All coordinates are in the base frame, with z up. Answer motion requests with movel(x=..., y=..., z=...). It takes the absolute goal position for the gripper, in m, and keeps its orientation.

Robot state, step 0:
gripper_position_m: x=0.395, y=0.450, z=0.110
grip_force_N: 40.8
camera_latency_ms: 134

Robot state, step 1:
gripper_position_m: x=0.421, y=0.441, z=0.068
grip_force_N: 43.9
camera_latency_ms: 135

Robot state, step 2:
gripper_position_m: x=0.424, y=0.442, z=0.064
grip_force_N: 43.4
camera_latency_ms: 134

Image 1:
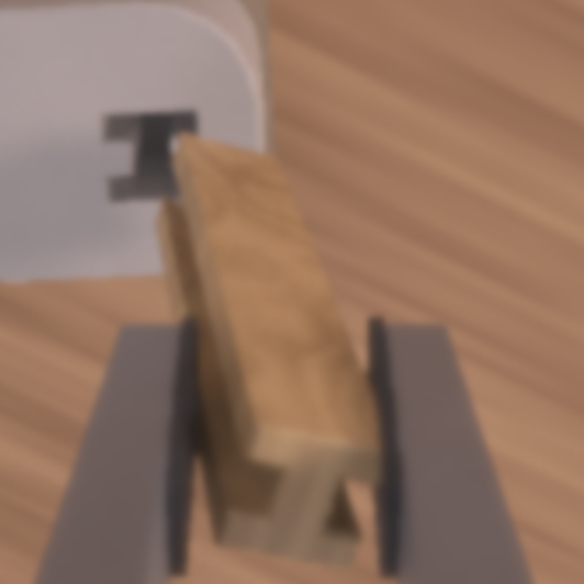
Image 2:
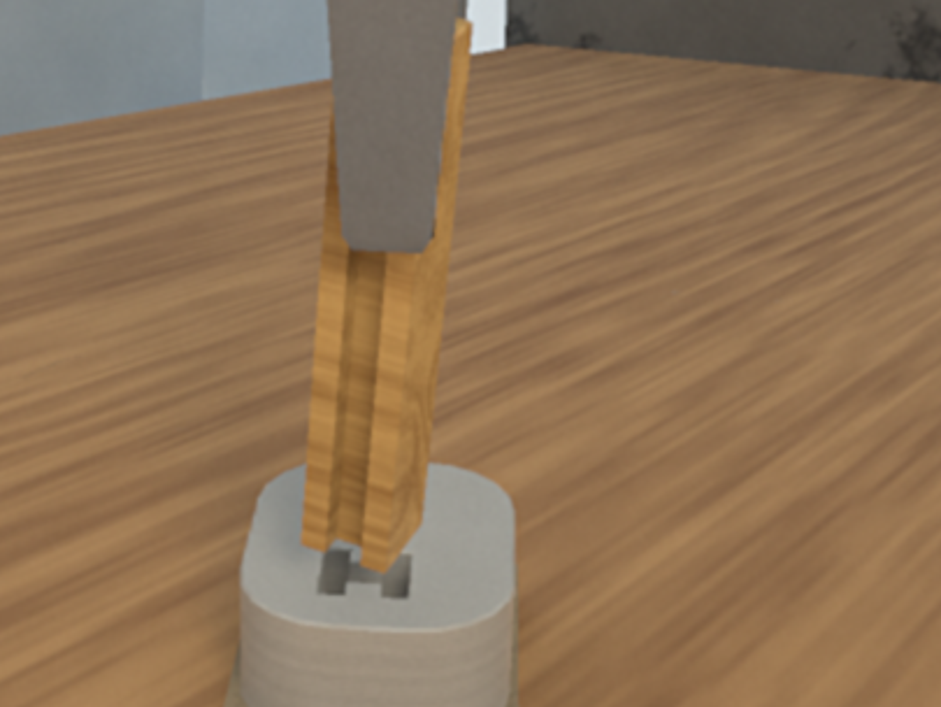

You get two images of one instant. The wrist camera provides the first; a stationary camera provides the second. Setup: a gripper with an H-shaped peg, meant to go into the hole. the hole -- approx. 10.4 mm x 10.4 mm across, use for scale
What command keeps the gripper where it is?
movel(x=0.424, y=0.442, z=0.064)

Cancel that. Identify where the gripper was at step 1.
x=0.421, y=0.441, z=0.068
